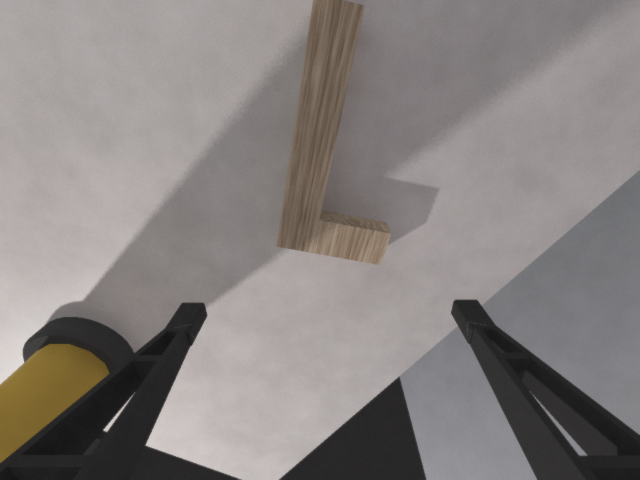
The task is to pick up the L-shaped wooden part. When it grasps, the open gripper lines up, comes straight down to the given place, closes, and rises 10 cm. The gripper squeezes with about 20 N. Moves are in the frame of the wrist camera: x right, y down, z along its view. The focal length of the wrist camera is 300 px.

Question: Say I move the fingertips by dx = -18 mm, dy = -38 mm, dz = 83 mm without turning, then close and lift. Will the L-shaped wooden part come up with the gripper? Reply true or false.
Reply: false
